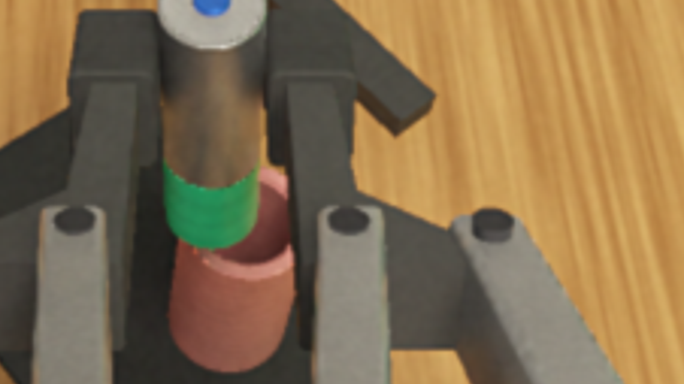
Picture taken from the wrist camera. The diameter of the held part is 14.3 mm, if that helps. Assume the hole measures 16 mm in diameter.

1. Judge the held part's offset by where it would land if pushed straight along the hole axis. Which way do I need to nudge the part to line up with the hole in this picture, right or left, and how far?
Right, 5.9 mm

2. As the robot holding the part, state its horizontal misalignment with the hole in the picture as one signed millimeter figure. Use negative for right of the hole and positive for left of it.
+5.9 mm

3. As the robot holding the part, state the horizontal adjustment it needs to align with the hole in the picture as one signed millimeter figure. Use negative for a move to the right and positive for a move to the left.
-5.9 mm

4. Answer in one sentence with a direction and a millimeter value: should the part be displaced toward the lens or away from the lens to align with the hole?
It should be displaced 6.5 mm away from the lens.

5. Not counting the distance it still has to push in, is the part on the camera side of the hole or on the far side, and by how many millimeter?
On the camera side, 6.5 mm.

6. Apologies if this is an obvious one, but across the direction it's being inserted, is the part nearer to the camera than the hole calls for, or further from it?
nearer

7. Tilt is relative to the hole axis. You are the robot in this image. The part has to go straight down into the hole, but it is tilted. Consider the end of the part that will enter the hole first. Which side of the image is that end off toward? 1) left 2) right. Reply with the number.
2

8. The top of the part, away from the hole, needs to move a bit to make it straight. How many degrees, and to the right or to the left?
5° to the right

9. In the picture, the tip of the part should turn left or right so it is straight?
left

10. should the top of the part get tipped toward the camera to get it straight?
yes
